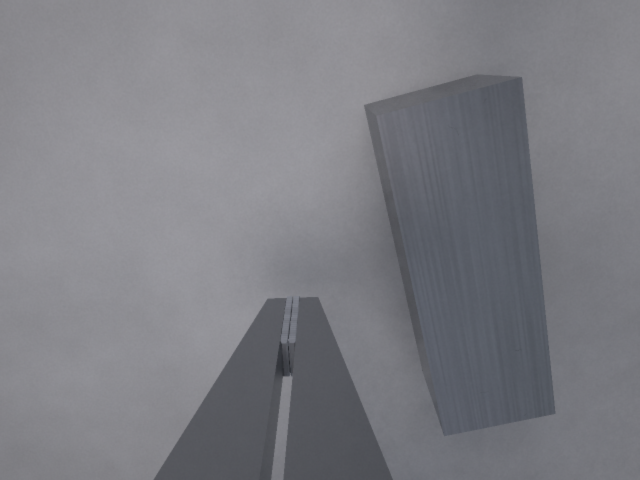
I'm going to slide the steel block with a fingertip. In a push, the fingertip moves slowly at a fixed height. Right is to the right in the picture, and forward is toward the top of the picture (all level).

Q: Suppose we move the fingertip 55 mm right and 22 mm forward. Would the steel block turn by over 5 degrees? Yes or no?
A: Yes
